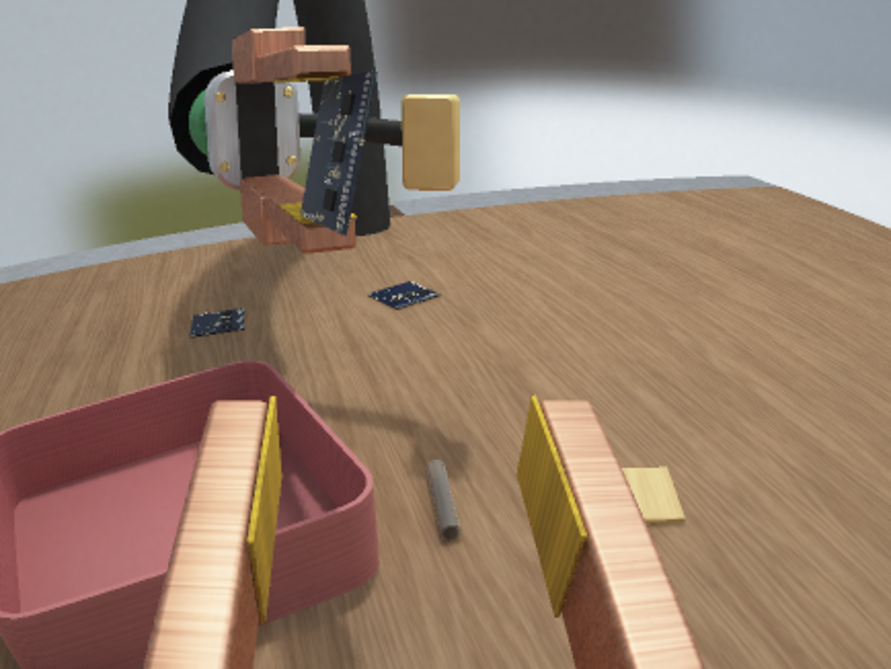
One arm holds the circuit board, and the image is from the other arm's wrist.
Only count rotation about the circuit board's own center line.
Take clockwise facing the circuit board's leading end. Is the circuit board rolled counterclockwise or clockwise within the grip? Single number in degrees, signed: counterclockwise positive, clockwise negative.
-14
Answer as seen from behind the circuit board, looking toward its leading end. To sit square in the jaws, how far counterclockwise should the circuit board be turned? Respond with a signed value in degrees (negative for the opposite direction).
-14
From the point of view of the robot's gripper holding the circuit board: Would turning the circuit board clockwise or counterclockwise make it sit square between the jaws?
Clockwise
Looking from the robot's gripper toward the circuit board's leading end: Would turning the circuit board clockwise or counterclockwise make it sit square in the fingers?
Clockwise
